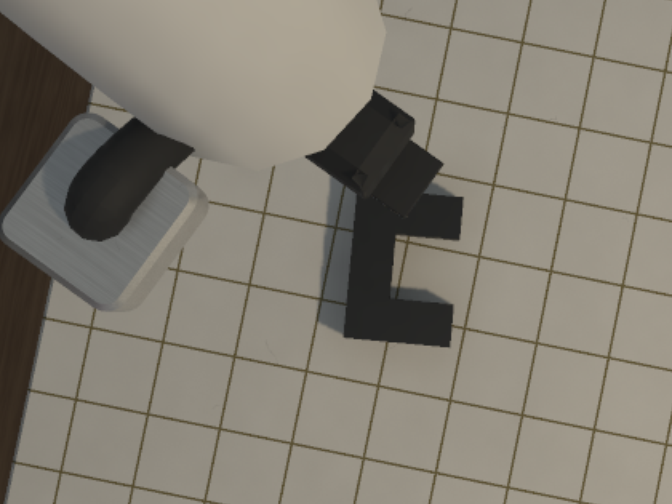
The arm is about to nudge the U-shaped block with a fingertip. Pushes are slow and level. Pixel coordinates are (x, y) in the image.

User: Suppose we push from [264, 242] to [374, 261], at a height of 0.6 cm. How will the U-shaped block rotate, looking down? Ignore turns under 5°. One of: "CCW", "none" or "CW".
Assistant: none
